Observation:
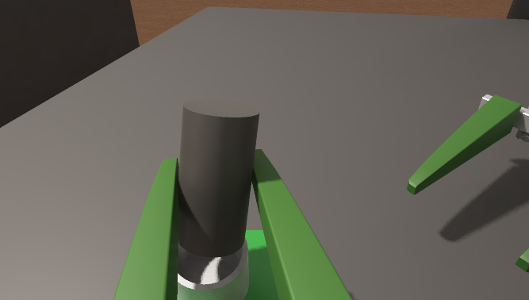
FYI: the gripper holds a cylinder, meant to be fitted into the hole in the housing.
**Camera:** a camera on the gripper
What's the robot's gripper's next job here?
Tilt the cylinder's upper end 11.3 degrees left and 17.1 degrees towards the camera, pivoting on its bottom. Shift the cylinder 0.20 cm left and 0.27 cm towards the camera. Then push it straight in.
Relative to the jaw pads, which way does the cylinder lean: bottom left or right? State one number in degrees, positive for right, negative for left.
-10.3
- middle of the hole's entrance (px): (206, 249)
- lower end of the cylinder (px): (210, 234)
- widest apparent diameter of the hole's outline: 72 px
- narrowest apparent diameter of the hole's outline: 63 px
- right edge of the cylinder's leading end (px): (244, 234)
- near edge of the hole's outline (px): (211, 283)
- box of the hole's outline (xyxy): [170, 220, 242, 283]
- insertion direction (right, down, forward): [0.07, 0.85, 0.52]
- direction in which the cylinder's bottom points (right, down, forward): [-0.09, 0.97, 0.22]
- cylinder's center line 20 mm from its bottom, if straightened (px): (205, 195)
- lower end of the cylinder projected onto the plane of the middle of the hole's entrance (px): (211, 242)
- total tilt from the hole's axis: 20.4 degrees
